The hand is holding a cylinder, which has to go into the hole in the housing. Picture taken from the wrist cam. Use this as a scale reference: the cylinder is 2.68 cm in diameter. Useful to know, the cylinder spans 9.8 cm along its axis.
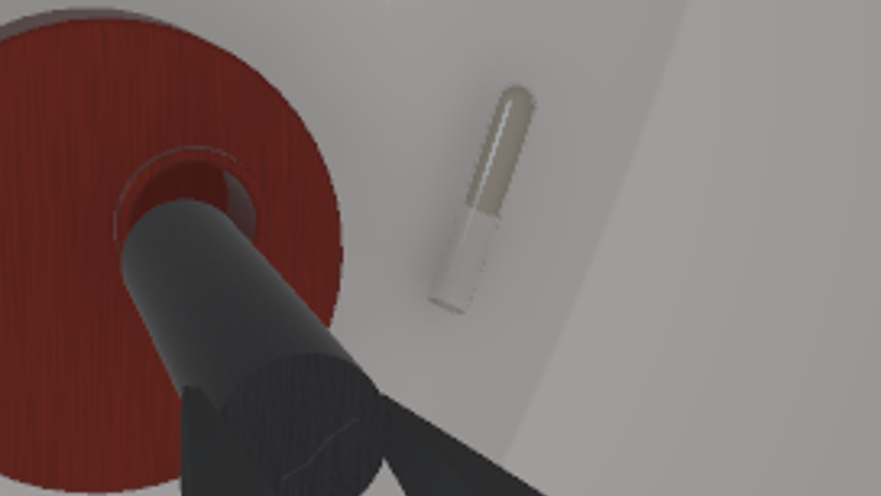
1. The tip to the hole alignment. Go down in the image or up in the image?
Up

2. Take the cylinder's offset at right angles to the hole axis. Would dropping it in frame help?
No
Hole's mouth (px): (194,227)
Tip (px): (183,260)
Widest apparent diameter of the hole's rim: 126 px
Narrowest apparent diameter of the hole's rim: 122 px
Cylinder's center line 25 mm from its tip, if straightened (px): (205,294)
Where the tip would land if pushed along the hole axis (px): (173,247)
